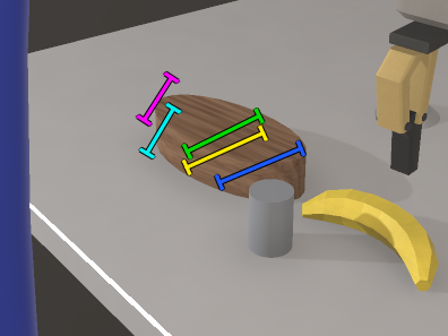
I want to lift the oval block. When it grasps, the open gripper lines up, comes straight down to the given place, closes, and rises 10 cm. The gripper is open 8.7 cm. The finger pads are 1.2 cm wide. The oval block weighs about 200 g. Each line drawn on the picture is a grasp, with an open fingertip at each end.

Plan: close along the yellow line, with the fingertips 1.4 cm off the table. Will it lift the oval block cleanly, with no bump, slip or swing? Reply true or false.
true
